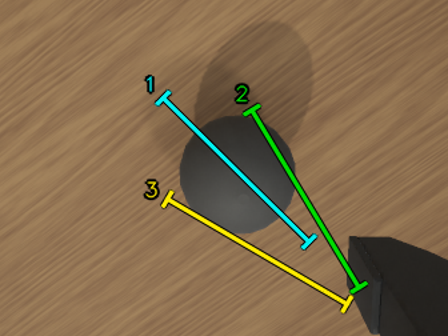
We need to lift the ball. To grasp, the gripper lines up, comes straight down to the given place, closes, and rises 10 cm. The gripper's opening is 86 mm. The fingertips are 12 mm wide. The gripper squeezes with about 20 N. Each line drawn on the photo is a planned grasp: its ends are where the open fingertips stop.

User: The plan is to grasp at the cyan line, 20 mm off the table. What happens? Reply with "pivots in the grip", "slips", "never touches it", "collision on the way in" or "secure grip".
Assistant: secure grip
